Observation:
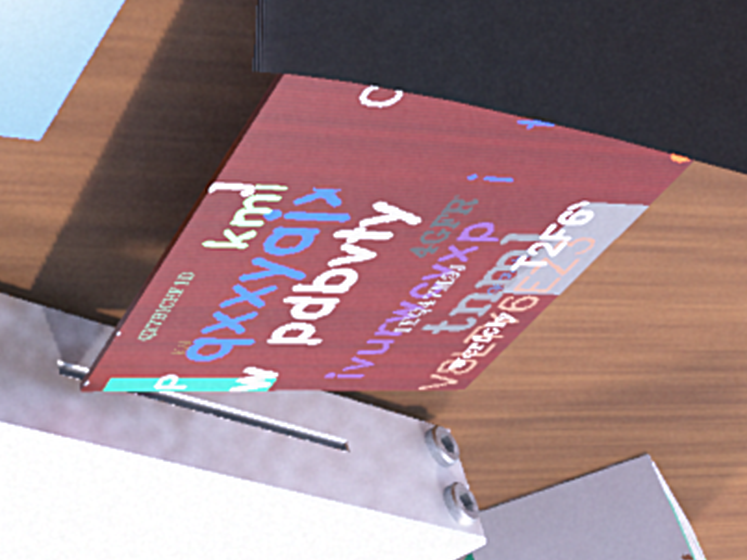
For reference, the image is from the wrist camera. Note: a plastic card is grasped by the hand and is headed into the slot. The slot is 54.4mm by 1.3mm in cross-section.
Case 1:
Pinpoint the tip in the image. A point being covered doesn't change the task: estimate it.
(280, 388)
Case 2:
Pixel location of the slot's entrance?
(215, 410)
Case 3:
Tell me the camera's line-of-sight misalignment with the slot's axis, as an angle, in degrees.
54.6°
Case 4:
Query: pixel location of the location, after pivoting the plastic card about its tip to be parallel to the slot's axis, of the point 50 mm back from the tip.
(605, 187)
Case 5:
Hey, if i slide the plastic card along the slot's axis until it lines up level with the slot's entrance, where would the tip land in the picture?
(215, 428)
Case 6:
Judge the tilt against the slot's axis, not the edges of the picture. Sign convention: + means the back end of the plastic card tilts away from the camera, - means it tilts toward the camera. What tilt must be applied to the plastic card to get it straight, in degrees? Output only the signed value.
+20.8
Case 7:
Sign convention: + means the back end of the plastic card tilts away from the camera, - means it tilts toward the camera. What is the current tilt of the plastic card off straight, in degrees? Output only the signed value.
-20.8
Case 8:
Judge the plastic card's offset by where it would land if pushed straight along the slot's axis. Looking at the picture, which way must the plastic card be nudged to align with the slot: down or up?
Up
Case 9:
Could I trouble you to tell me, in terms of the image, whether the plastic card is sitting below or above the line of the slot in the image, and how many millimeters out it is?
Below, 2 mm
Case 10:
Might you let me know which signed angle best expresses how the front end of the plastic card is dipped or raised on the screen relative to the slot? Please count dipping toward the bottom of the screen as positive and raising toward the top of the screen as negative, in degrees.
+11.0°
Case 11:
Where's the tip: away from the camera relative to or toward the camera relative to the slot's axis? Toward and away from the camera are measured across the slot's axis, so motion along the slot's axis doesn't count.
Toward
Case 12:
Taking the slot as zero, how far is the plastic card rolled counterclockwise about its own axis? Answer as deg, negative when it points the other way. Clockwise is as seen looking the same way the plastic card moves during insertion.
0.7
